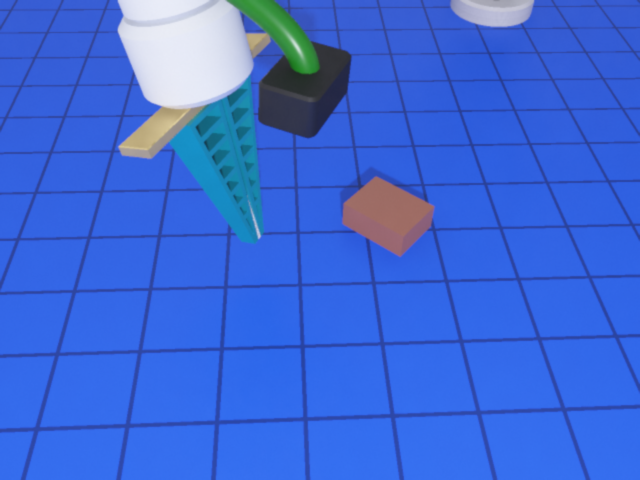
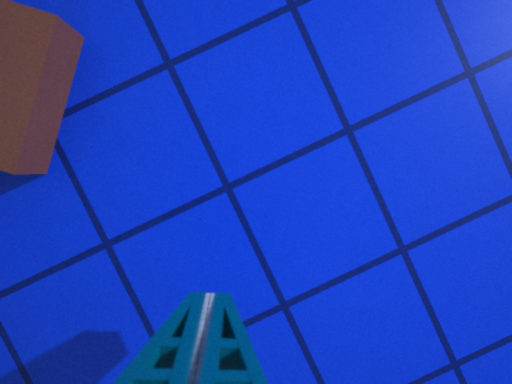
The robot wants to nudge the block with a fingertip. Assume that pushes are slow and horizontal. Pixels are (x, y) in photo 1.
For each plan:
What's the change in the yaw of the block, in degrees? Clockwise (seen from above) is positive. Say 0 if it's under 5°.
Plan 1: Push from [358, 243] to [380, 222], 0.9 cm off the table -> 0
